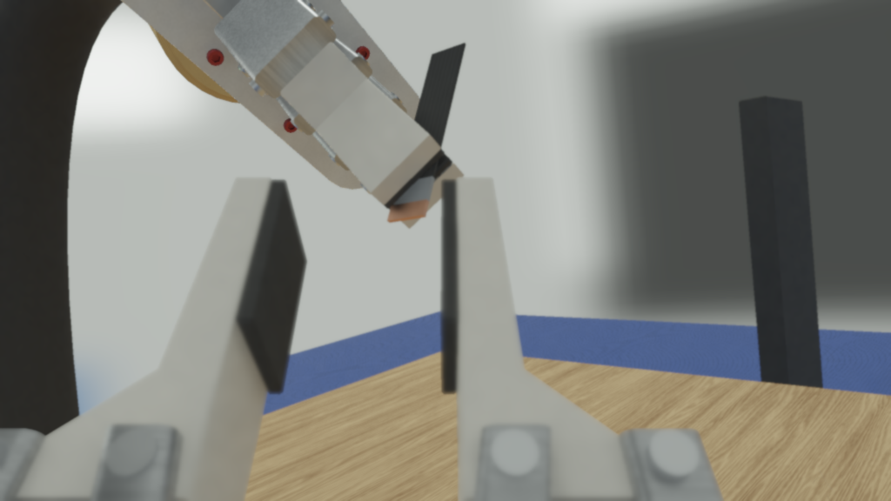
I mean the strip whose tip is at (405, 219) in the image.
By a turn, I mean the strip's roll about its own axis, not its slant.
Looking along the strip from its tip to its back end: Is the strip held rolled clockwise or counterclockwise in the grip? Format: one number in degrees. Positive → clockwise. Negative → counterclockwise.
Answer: -4
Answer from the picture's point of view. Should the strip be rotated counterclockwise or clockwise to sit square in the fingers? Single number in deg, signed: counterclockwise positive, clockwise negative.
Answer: -4
